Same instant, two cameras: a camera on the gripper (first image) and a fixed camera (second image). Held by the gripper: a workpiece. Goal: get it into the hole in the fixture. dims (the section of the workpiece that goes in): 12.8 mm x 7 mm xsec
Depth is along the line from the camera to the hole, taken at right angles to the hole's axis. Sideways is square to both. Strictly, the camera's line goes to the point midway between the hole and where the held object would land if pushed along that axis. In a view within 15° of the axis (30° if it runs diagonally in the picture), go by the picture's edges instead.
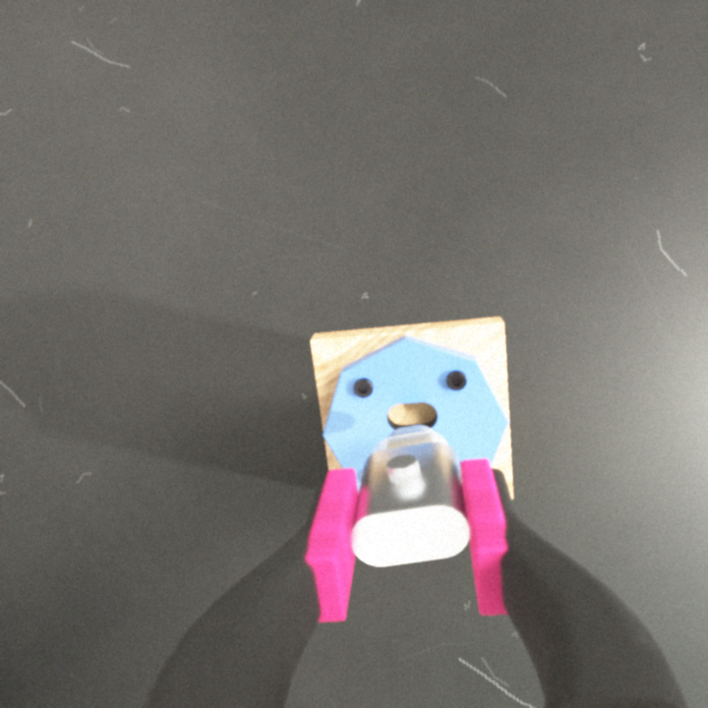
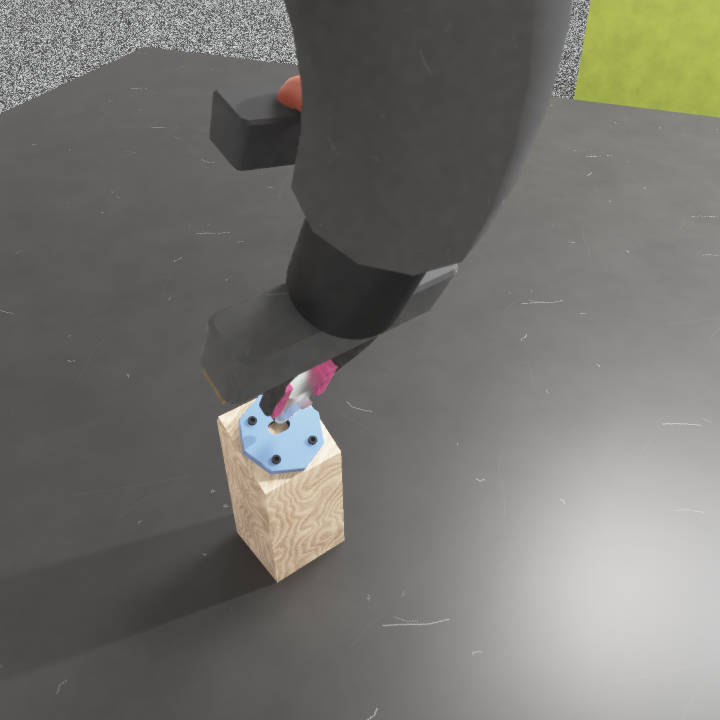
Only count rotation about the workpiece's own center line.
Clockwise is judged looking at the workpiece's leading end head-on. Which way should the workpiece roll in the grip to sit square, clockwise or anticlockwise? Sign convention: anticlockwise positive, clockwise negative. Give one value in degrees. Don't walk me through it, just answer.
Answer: +6
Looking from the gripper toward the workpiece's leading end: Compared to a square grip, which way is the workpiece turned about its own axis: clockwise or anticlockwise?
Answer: Anticlockwise
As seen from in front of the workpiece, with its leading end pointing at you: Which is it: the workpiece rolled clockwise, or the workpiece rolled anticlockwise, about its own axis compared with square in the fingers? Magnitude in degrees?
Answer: Clockwise, 6 deg
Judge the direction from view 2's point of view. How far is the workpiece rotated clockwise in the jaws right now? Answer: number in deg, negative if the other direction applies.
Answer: -6
